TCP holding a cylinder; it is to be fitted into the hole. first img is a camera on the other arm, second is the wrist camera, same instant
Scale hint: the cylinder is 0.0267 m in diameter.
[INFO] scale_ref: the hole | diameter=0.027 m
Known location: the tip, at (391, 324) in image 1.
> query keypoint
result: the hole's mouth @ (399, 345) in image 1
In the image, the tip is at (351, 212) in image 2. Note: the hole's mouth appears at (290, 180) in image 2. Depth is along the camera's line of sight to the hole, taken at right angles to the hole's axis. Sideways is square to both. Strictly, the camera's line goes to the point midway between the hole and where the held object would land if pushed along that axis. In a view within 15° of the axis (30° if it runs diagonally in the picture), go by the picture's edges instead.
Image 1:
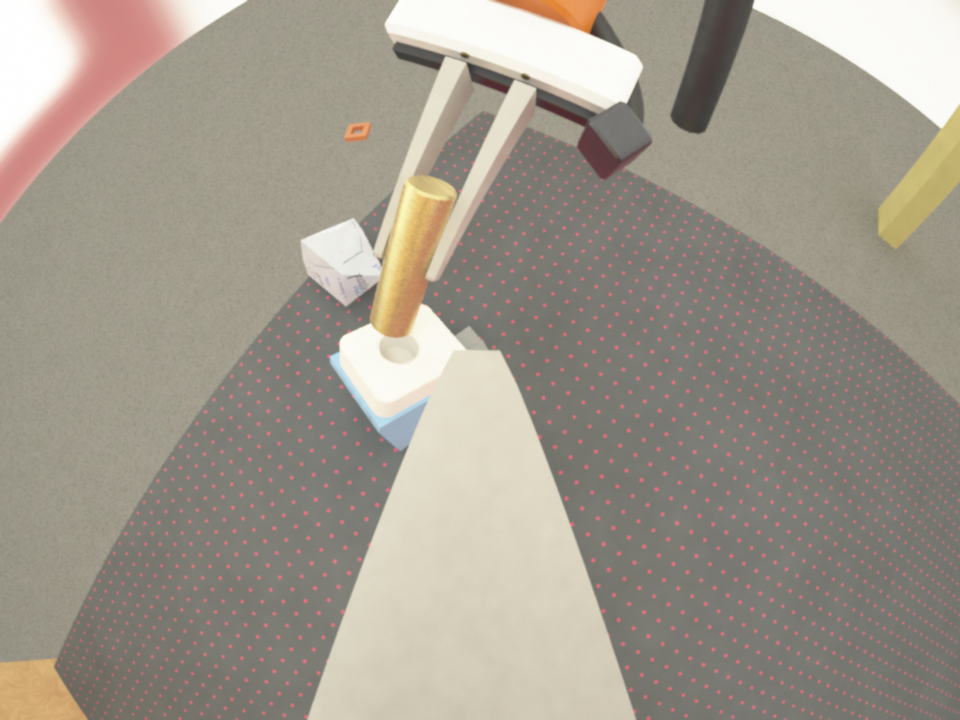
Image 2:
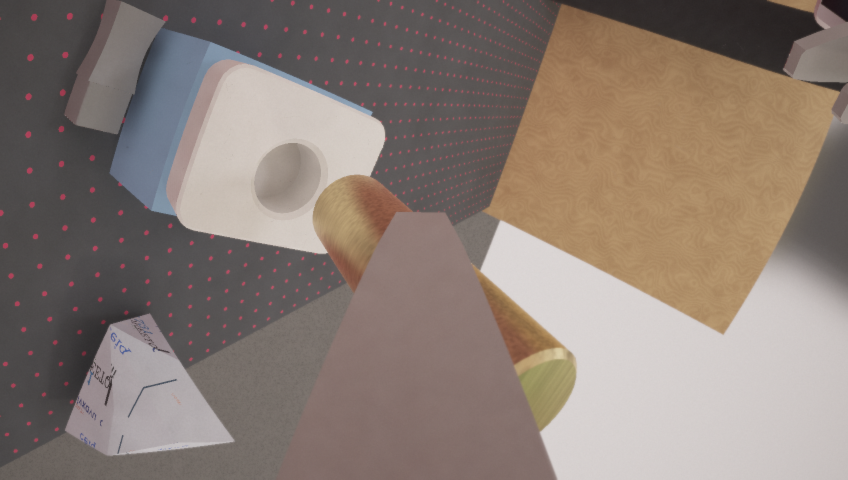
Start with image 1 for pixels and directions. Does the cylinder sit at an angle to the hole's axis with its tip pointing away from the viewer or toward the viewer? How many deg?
11° toward
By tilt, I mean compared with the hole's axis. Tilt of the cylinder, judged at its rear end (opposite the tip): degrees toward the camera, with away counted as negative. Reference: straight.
-11°
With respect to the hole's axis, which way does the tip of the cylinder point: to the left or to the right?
left
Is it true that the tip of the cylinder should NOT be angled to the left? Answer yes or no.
yes
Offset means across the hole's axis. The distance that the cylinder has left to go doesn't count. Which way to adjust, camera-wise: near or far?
Far.
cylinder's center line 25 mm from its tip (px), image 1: (400, 290)
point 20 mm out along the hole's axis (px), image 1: (402, 326)
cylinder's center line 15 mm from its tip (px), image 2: (367, 231)
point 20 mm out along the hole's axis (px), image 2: (315, 199)
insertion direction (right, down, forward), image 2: [-0.63, -0.41, 0.66]
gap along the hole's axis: 28 mm
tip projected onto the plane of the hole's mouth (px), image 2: (312, 184)
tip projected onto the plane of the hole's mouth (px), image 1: (387, 351)
